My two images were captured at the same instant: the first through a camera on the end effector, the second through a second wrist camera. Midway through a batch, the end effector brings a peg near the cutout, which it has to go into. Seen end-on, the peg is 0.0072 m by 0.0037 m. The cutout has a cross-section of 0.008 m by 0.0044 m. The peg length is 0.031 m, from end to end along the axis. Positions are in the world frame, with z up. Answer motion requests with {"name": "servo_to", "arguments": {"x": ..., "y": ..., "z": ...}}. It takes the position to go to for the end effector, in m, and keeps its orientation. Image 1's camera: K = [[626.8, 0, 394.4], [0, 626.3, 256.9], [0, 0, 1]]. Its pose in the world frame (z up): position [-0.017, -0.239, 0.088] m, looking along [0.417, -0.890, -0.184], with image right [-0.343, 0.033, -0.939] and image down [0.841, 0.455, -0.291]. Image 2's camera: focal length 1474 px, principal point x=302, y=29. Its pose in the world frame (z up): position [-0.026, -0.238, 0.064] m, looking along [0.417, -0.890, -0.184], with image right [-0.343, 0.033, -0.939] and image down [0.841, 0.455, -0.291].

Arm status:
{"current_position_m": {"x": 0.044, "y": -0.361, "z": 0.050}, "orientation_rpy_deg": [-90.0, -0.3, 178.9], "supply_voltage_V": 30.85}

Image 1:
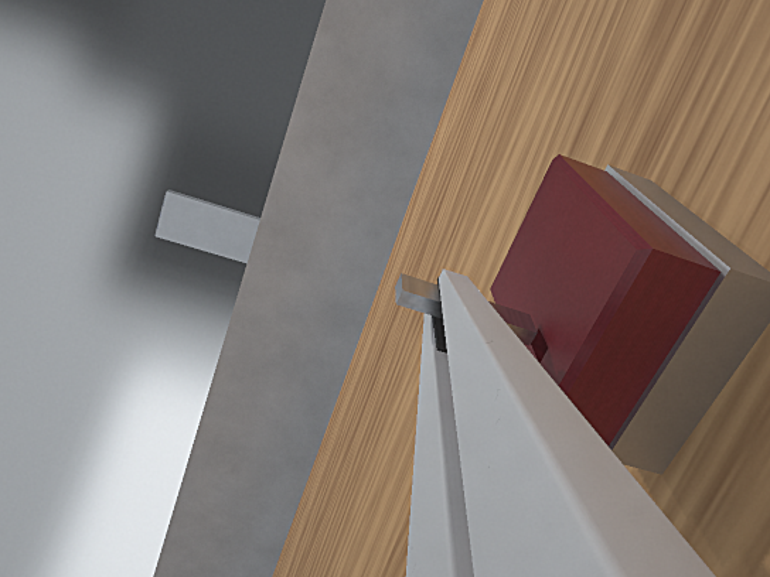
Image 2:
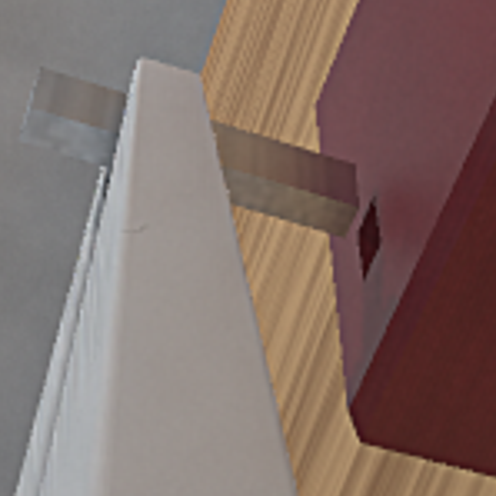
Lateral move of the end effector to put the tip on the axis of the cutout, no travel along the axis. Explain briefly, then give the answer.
Now at {"x": 0.044, "y": -0.361, "z": 0.050}
Move by {"x": 0.001, "y": 0.003, "z": 0.000}
x: 0.044 + 0.001 = 0.045
y: -0.361 + 0.003 = -0.358
z: 0.050 + 0.000 = 0.050
=> {"name": "servo_to", "arguments": {"x": 0.045, "y": -0.358, "z": 0.050}}
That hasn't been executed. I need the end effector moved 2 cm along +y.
{"name": "servo_to", "arguments": {"x": 0.044, "y": -0.341, "z": 0.050}}
